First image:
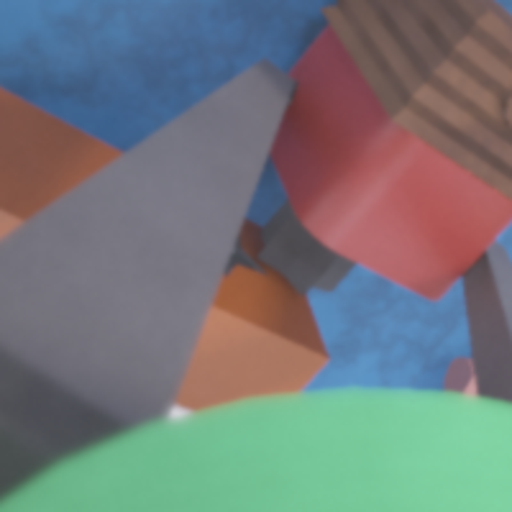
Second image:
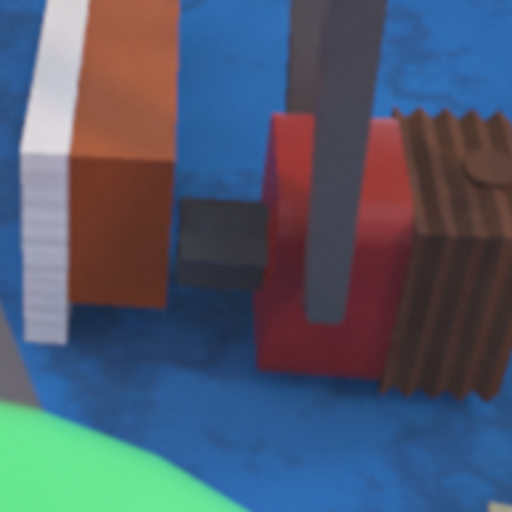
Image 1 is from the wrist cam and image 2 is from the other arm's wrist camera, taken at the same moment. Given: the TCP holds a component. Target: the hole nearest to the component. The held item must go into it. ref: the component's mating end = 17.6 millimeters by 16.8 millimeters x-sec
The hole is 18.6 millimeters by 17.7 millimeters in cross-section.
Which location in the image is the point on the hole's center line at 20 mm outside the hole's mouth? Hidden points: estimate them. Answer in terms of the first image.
[287, 156]
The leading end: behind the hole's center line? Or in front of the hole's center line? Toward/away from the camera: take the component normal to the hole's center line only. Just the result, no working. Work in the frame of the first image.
behind
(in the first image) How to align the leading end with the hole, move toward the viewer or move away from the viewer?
toward
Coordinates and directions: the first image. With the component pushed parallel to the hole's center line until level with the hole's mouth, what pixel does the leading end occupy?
[284, 274]
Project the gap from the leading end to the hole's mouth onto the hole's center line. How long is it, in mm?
1.8 mm
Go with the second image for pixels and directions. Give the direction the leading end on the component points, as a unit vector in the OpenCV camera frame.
[-0.99, -0.05, 0.12]
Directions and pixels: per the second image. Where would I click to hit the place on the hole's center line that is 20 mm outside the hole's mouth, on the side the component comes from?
[271, 193]
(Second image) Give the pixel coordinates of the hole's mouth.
[170, 187]
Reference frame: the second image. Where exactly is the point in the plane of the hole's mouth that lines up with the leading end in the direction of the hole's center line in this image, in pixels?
[169, 237]
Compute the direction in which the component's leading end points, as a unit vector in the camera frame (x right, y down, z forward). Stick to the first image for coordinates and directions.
[-0.66, 0.72, 0.19]
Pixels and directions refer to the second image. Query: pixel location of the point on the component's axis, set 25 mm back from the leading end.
[311, 245]
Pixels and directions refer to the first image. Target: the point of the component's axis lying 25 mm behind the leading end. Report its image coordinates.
[376, 168]
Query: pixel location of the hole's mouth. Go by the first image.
[216, 240]
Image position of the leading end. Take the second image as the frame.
[178, 237]
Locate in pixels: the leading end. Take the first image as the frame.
[290, 267]
